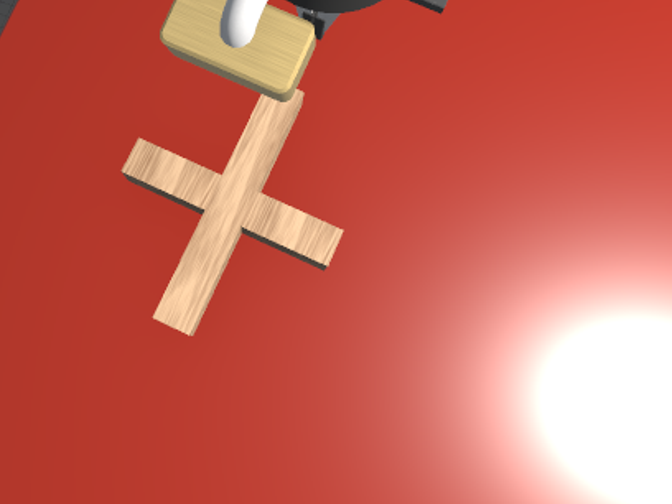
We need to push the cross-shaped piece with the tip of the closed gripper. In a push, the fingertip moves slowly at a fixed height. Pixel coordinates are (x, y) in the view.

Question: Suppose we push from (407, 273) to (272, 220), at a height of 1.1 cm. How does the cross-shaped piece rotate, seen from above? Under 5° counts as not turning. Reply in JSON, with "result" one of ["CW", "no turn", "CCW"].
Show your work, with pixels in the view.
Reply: In the view, it goes mostly left.
The center of mass is at (231, 204).
The push's line passes through the center of mass.
Pushing left, through the center of mass, slides it with almost no turn.
Answer: {"result": "no turn"}
